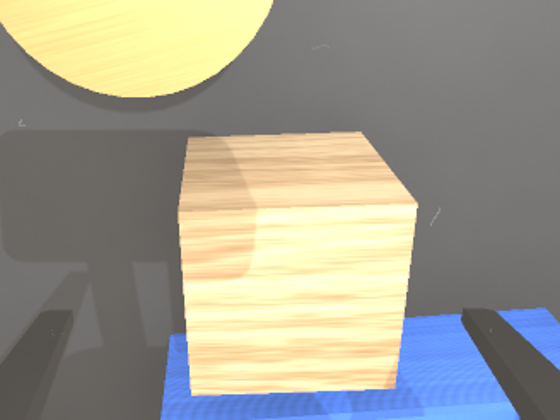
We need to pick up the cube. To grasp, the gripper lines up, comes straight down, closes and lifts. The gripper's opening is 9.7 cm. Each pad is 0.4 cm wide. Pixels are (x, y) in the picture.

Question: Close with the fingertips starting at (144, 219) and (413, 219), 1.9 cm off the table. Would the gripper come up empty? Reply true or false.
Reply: false
